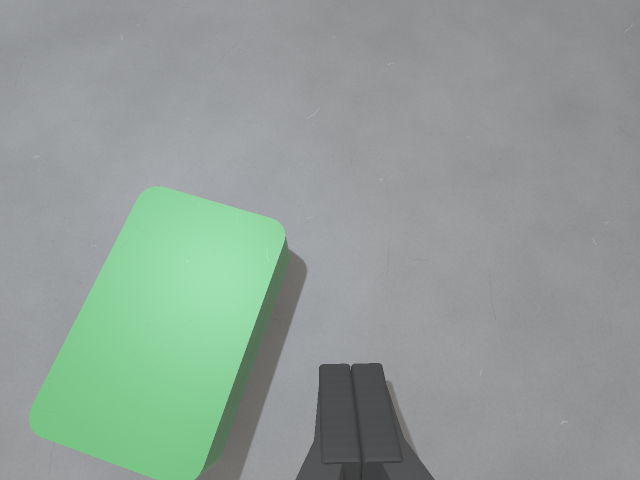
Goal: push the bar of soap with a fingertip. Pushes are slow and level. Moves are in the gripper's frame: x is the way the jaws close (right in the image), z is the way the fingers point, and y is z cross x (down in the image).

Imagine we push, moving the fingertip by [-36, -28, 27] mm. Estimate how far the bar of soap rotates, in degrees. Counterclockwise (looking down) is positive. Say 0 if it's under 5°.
24
